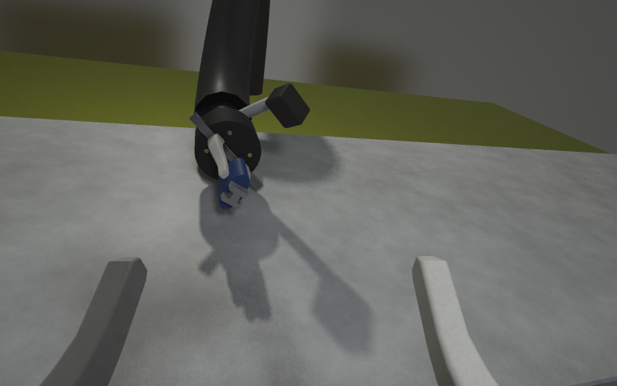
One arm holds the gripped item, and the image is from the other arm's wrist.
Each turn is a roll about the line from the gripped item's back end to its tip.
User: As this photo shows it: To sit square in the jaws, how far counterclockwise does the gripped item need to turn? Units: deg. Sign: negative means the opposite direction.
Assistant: -16.4
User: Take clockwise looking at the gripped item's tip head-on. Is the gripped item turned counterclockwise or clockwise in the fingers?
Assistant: Counterclockwise
